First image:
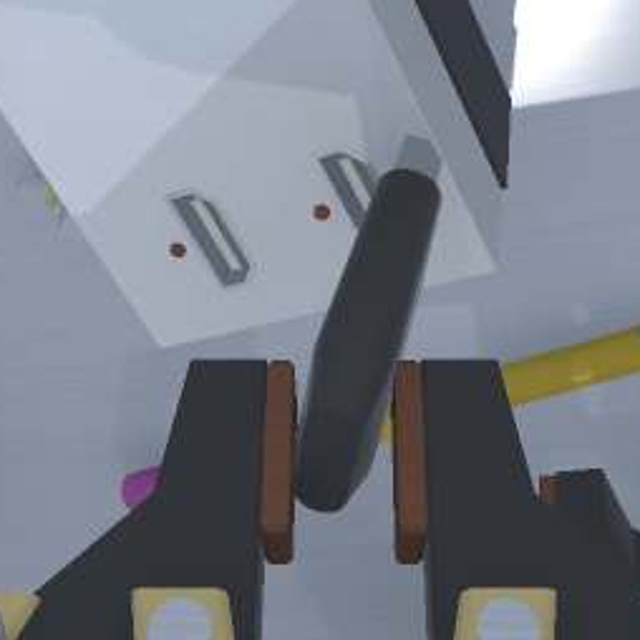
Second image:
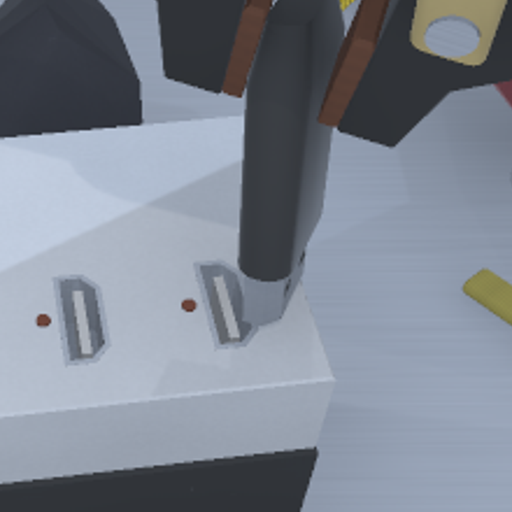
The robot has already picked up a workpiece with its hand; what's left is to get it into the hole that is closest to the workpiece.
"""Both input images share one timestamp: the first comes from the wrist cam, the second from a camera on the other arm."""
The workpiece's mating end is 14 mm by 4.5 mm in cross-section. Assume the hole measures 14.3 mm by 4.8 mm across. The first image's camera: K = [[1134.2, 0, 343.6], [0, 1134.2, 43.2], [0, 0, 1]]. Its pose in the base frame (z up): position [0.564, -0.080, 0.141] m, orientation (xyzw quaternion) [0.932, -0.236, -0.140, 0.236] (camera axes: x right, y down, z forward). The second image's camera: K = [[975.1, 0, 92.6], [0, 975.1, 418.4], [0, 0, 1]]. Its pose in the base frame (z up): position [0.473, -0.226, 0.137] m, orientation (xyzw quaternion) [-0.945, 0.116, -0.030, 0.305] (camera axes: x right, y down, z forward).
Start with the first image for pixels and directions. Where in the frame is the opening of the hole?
(362, 200)

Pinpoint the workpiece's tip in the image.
(414, 189)

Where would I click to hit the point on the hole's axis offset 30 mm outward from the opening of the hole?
(318, 402)

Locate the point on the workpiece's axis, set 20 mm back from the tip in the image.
(377, 302)

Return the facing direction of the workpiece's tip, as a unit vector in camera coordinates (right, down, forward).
[0.23, -0.44, 0.87]

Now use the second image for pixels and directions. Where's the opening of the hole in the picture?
(226, 302)

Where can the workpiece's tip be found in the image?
(276, 292)

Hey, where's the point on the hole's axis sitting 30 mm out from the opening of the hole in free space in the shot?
(253, 116)

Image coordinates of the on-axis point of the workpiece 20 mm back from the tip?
(287, 166)

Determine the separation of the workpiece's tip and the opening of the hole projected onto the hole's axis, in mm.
0.7

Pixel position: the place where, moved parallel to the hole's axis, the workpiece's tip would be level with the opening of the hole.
(275, 296)

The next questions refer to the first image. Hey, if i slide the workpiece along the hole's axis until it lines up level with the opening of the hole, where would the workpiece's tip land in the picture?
(415, 185)

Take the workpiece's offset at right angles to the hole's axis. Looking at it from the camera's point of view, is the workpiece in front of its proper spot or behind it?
front

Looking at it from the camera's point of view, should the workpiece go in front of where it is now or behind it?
behind

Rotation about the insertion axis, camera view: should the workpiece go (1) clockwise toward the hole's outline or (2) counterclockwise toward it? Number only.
2

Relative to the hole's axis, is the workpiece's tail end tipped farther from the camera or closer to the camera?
Closer

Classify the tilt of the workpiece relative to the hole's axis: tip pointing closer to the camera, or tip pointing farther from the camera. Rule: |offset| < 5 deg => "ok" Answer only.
ok

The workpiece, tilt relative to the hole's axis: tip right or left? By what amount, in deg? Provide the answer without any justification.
5.3 deg right

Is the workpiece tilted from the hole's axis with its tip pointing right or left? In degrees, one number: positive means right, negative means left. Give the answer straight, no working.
5.3

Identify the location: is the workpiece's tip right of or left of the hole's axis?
Right

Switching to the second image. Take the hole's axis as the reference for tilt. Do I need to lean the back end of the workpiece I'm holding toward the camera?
Yes.

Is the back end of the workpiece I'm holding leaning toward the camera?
No.
